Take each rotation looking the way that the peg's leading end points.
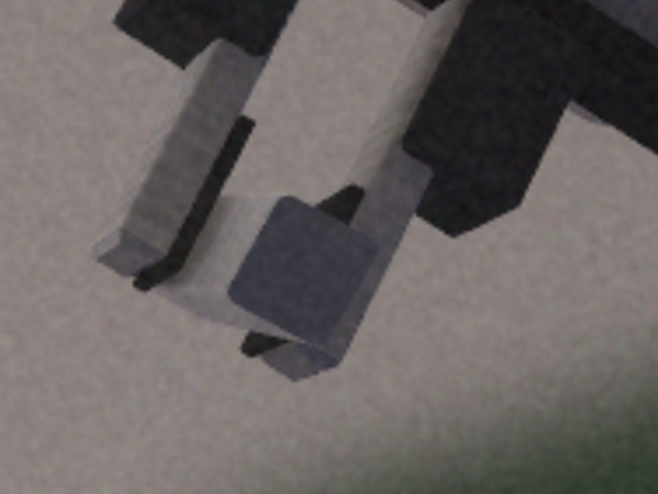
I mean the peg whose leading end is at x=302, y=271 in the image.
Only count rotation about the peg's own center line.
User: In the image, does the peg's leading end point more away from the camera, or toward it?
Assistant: Toward
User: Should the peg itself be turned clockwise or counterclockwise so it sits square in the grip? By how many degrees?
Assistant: 4° counterclockwise
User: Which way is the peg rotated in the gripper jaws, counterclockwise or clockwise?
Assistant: Clockwise
